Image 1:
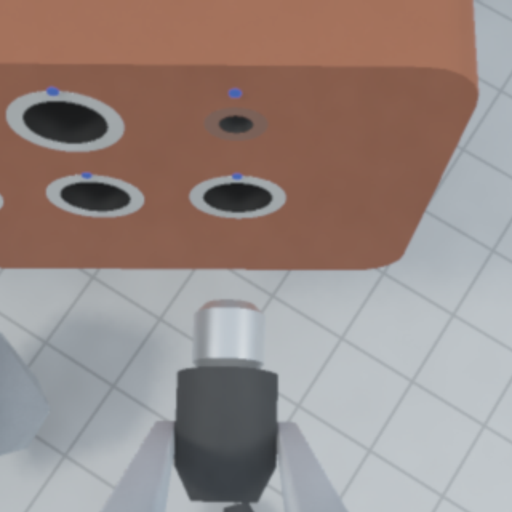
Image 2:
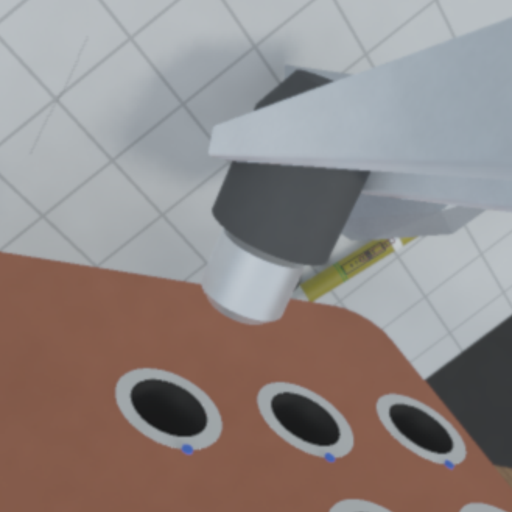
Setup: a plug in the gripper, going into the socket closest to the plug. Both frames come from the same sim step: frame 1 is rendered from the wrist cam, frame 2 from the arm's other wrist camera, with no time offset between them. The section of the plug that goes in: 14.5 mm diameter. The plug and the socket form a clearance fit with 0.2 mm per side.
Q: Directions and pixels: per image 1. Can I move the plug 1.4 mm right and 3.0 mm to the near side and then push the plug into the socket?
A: No. That move goes the wrong way. Tilt the plug's back end 5 degrees to the near side, pivoting on its tip. Move the plug 1.4 mm right and 3.0 mm to the far side. Then push it straight in.
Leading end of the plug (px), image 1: (229, 305)
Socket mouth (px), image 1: (237, 198)
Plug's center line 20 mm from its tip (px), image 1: (226, 404)
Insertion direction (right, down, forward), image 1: [0.00, -0.98, 0.22]
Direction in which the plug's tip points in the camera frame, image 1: [0.02, -0.99, 0.14]
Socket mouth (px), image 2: (169, 407)
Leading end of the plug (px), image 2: (236, 307)
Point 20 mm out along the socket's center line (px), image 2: (212, 317)
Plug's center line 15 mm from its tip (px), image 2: (272, 227)
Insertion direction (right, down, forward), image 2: [-0.37, 0.85, 0.37]
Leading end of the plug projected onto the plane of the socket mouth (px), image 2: (181, 419)
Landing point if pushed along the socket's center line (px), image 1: (231, 191)
